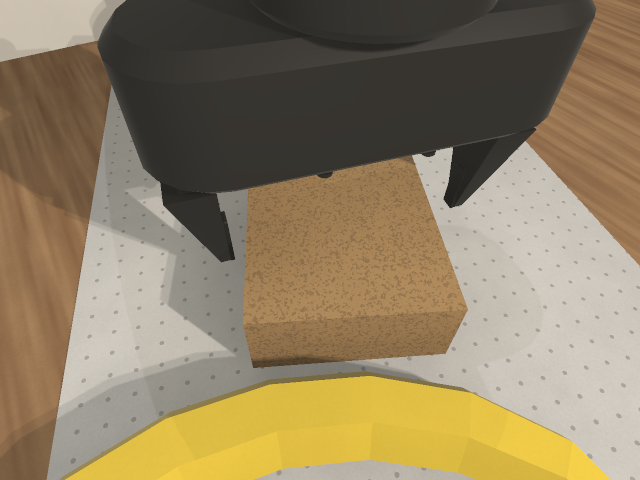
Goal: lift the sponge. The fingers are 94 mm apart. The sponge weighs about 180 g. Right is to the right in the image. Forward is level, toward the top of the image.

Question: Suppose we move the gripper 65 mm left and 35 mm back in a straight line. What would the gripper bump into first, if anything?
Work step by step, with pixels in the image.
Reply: Path of the gripper's tip: (346, 227) to (168, 298)
Height above the table: 15 mm to 15 mm
After 16 mm, a finger hits the sponge at (421, 184).
Answer: The sponge
